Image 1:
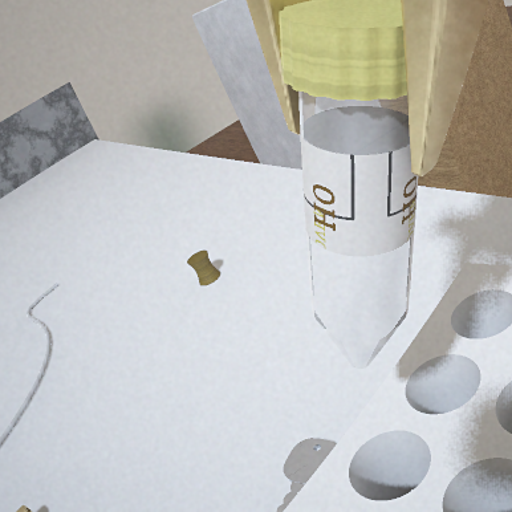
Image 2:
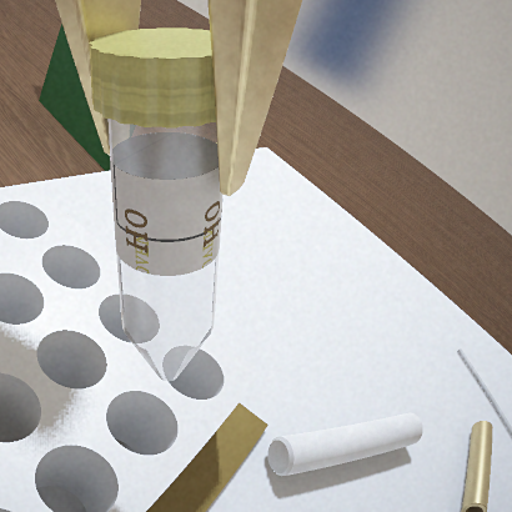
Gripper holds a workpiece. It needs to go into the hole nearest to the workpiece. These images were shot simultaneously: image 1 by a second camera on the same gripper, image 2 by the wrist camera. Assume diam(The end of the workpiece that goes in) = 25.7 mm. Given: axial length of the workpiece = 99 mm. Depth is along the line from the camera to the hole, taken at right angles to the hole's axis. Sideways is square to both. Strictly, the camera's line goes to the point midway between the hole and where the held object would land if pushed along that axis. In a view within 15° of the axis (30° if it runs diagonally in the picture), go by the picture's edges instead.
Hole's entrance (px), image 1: (389, 464)
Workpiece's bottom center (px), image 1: (359, 360)
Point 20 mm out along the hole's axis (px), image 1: (368, 432)
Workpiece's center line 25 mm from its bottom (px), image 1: (360, 298)
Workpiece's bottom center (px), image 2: (168, 373)
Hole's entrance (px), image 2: (142, 421)
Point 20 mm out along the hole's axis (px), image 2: (161, 396)
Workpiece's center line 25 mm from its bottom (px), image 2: (167, 314)
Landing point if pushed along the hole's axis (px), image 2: (125, 436)
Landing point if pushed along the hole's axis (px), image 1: (406, 441)
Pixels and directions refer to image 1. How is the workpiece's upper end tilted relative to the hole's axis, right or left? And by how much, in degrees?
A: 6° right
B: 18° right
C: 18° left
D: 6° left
B
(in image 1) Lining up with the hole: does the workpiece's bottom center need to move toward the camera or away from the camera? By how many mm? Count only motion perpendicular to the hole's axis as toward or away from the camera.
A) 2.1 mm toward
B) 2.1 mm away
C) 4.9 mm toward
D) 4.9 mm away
C
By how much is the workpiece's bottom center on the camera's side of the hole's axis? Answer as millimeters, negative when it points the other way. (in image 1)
-4.9
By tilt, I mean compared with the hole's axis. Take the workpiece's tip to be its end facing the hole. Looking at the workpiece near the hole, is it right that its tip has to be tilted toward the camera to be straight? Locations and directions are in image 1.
Yes
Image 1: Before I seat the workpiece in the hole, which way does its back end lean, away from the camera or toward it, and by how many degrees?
Toward the camera, by 12 degrees.
